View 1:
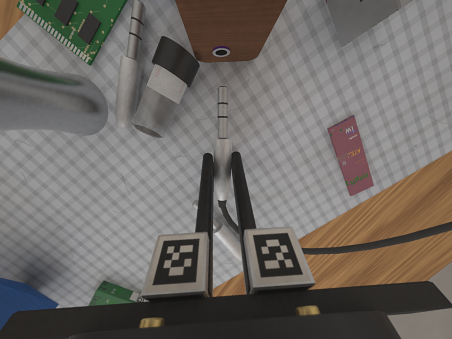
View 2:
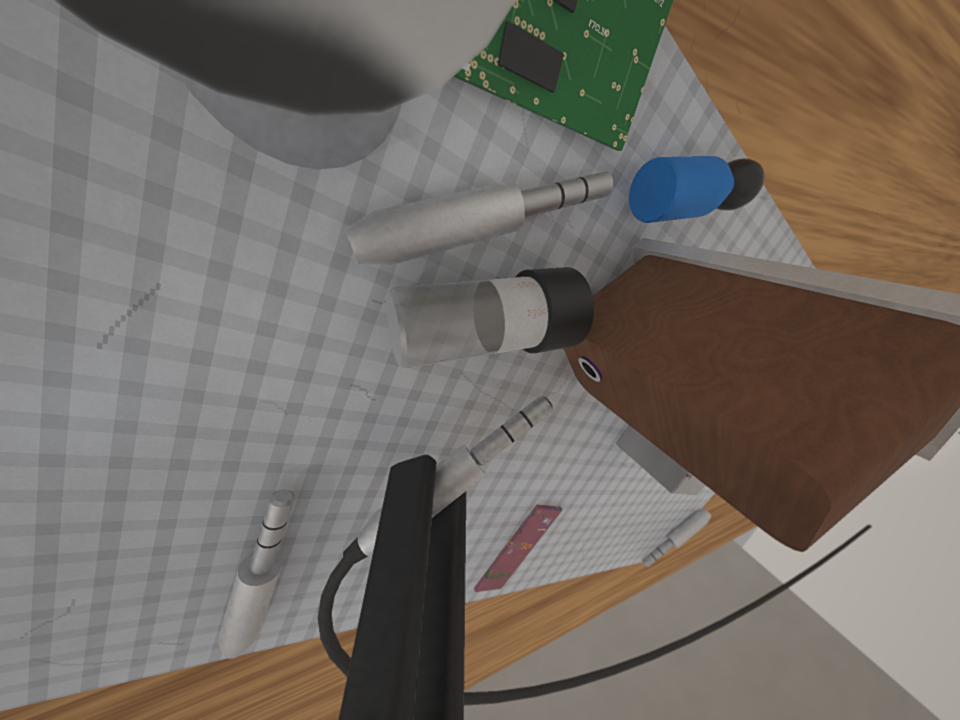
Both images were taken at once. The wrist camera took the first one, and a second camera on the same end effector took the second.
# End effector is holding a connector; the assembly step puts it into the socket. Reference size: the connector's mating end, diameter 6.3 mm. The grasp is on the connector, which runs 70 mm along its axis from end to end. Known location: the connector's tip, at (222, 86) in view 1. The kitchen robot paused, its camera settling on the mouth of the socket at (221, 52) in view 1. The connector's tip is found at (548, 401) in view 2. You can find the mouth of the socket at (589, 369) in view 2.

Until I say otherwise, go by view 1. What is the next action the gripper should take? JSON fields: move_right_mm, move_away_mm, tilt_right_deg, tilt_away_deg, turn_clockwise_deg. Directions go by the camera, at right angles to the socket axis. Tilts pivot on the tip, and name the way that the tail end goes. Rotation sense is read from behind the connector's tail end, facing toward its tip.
{"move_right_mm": 0.0, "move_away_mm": 0.0, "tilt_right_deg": 3, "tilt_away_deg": 3, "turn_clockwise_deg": 0}
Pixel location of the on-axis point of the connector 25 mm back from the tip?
(222, 130)
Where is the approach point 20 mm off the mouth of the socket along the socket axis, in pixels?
(223, 92)
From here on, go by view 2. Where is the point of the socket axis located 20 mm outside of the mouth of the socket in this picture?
(541, 407)
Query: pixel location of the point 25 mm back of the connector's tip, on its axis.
(487, 449)
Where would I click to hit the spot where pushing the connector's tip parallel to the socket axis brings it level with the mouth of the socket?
(589, 369)
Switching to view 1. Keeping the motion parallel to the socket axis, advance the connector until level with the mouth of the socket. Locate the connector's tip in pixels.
(221, 52)
